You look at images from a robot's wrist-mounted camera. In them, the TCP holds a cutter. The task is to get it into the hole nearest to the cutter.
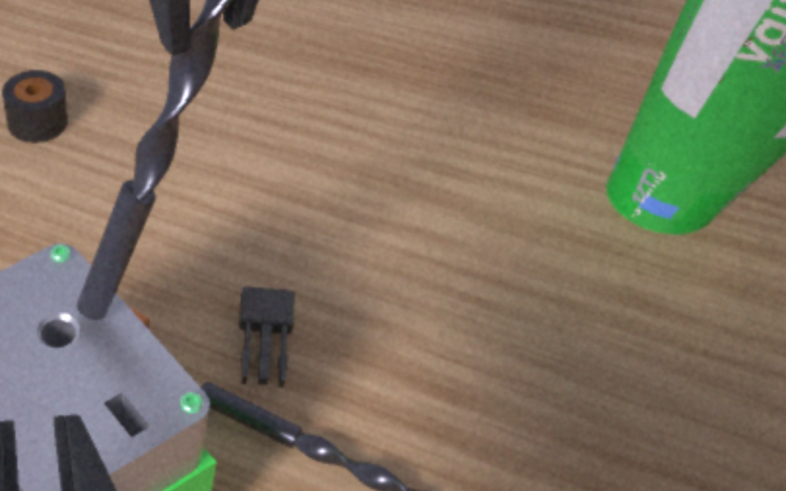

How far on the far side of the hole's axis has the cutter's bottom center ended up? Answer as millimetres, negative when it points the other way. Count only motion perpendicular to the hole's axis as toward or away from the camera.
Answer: +4

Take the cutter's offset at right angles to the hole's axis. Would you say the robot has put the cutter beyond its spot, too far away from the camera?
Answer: Yes

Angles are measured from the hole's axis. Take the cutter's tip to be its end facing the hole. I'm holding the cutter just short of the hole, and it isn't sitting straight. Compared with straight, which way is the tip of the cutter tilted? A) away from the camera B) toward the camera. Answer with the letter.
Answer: B

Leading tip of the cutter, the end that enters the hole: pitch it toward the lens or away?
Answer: Away

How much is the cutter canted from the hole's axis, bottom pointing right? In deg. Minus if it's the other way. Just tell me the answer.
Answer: -20

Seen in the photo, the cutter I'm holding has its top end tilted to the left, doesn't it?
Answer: No
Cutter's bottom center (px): (90, 310)
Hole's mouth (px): (58, 330)
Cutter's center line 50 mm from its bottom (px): (147, 171)
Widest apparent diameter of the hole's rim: 36 px
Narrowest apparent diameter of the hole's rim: 28 px
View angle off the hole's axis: 38°
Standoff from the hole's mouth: 4 mm
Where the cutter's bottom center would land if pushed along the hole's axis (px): (91, 318)
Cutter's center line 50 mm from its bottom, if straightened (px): (81, 182)
